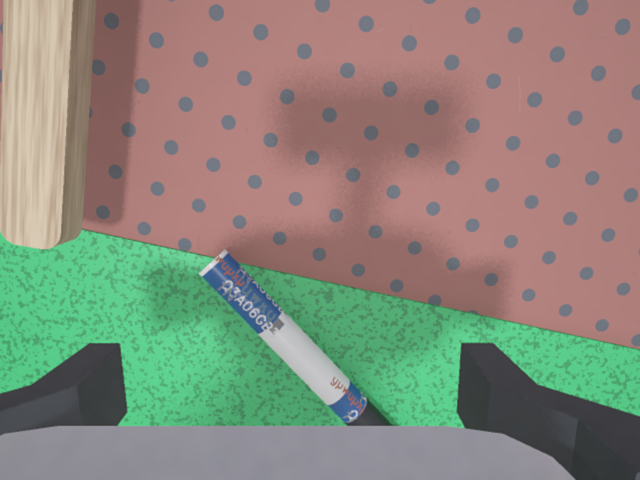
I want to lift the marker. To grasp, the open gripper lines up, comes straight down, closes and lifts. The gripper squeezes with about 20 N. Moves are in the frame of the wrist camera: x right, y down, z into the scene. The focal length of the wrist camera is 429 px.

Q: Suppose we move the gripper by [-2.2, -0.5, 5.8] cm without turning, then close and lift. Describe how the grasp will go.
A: The fingers miss it, and close on air.

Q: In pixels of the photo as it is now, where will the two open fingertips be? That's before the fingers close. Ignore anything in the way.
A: [134, 324] and [363, 324]

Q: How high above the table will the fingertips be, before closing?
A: 2.4 cm

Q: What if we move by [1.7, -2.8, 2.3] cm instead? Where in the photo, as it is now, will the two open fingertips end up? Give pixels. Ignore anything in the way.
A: [203, 277] and [485, 276]

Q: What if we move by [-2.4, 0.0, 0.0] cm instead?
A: [44, 377] and [378, 376]

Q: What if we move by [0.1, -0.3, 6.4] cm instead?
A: [192, 324] and [415, 324]

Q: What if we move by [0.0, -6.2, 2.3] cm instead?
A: [153, 179] and [437, 178]

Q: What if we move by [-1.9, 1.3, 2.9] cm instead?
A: [107, 389] and [380, 389]

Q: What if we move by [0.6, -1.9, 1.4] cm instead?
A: [161, 306] and [463, 305]
